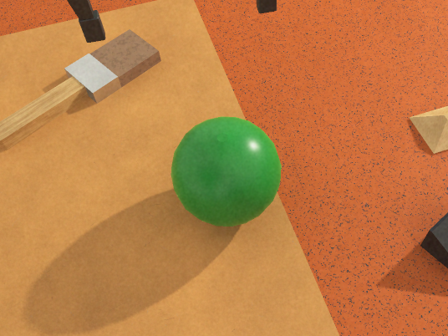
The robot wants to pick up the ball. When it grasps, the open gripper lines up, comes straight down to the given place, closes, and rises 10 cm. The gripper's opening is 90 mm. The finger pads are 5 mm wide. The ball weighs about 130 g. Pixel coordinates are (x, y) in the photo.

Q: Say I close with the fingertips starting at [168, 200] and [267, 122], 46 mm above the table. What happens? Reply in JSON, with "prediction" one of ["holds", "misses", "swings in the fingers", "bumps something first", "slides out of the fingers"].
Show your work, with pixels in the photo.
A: Way in: clear.
The fingers overlap it by 28 mm from their tips.
Width at the pads: 70 mm
Once gripped, the pads press on it about 10° from head-on.
Weight: about 130 g
Center of mass: [226, 171], 5 mm horizontally from the middle of where it's gripped
The pads can hold that.
Answer: {"prediction": "holds"}
